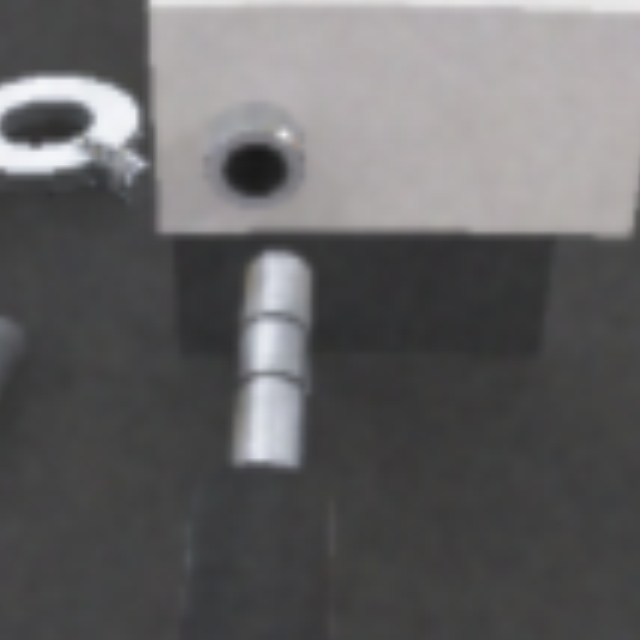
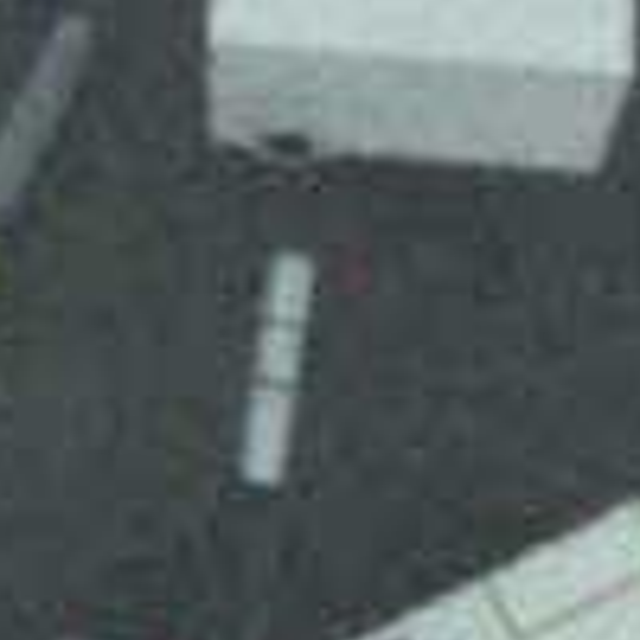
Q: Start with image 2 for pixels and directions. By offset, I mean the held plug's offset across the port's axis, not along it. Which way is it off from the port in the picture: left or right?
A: Right
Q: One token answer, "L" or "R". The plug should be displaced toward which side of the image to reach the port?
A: L
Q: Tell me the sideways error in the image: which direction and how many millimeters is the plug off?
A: Right, 2 mm
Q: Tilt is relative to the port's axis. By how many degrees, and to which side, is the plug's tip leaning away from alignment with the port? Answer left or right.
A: 4.1 degrees, right
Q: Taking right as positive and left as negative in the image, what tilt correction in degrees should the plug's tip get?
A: -4.1°
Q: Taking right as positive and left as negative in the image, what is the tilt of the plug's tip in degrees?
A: 4.1°
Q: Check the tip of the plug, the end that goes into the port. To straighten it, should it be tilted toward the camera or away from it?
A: Away from it
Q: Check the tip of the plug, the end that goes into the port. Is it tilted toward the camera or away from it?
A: Toward the camera
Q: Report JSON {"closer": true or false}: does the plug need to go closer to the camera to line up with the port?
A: {"closer": true}
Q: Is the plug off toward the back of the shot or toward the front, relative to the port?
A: Toward the back
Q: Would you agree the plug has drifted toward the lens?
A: No
